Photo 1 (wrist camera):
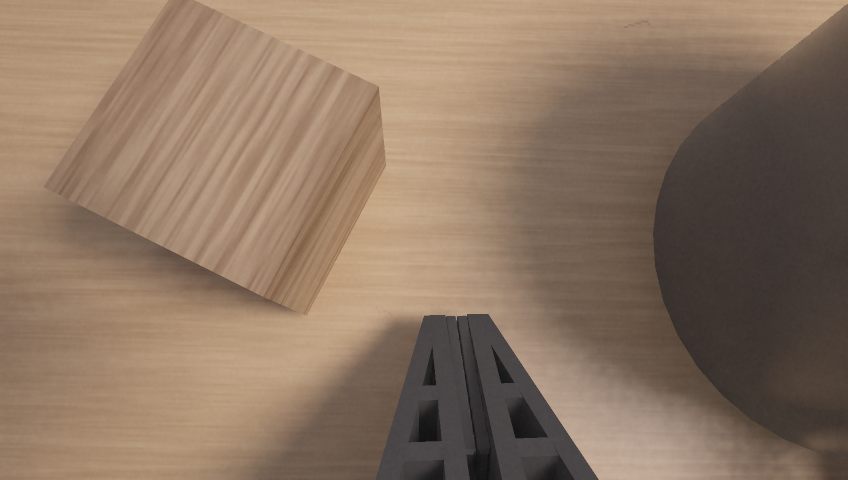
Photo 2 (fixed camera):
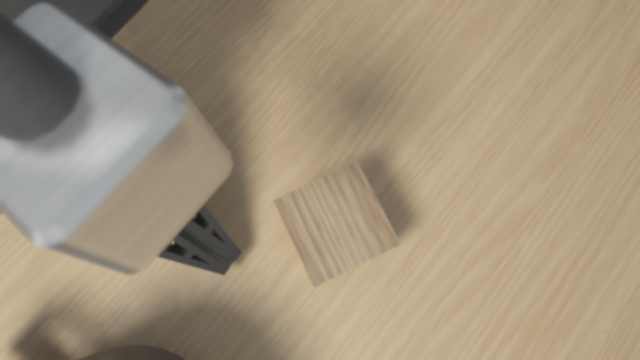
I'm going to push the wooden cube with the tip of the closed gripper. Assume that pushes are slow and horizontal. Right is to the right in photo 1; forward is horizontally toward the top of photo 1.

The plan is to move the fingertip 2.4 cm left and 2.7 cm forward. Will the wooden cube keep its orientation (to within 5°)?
No.

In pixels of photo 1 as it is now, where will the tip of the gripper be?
(333, 195)

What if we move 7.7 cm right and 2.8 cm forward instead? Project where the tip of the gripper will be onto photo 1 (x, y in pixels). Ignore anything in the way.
(823, 195)
